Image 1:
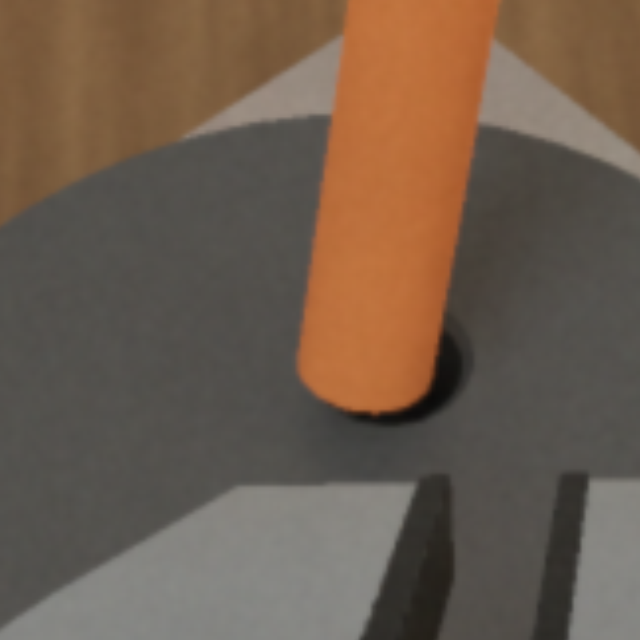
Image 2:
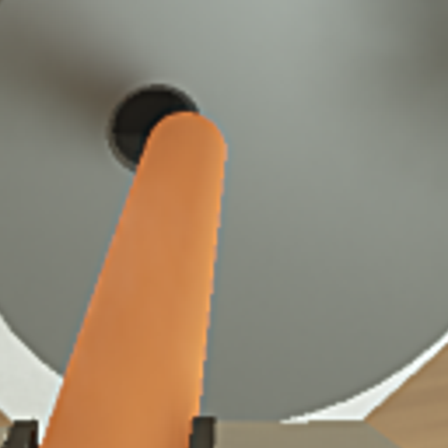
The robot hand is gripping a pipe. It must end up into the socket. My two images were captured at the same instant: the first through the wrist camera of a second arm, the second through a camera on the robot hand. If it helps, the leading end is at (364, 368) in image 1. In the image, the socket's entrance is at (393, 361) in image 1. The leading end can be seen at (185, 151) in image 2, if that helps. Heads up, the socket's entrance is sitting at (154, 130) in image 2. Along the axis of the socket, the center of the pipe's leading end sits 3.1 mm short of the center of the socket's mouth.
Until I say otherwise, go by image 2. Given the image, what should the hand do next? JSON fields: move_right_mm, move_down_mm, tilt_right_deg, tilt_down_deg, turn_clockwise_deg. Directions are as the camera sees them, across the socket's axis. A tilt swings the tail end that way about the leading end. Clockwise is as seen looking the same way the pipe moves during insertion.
{"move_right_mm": -2.8, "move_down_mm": -1.6, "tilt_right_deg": 14, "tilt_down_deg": 11, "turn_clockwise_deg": 0}
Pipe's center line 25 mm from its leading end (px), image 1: (417, 38)
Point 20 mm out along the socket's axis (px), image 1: (371, 161)
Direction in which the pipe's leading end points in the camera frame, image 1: [-0.19, 0.81, 0.55]
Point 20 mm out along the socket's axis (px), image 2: (195, 195)
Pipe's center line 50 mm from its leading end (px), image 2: (164, 246)
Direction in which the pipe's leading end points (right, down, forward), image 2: [0.00, -0.17, 0.98]
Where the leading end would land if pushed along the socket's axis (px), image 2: (179, 142)
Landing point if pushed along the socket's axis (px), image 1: (368, 396)

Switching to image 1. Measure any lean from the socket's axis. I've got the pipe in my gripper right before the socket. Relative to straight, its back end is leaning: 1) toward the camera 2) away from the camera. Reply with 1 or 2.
2

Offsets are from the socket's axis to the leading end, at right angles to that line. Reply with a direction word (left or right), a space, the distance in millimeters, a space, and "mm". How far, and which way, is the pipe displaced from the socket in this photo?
left 1.9 mm
